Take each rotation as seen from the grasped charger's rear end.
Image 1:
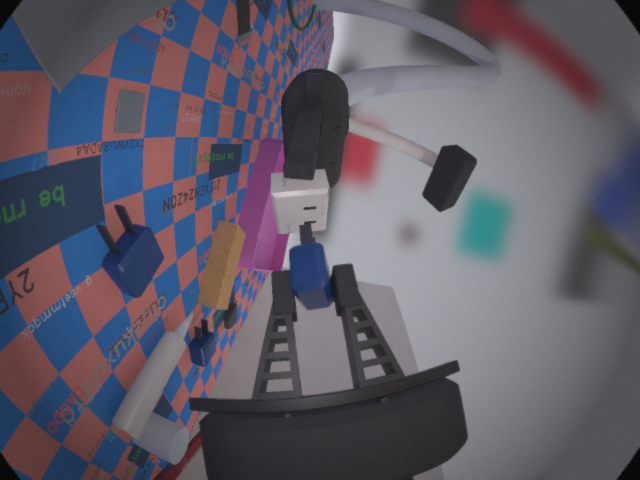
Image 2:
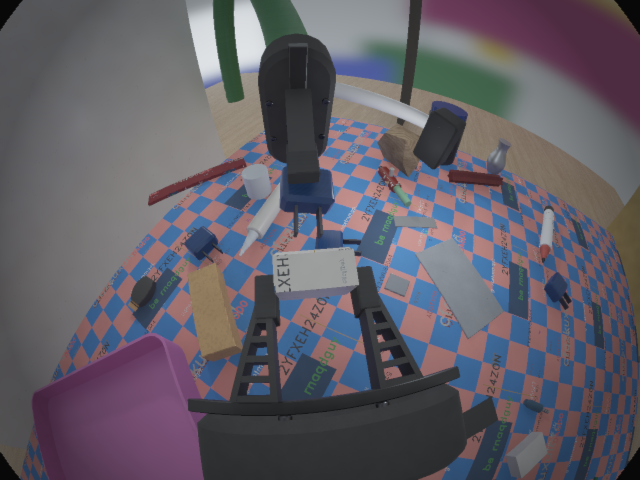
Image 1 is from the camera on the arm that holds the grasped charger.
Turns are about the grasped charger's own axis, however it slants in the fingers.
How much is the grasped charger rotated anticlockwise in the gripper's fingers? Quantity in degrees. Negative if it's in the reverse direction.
11

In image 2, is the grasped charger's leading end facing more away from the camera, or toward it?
Toward
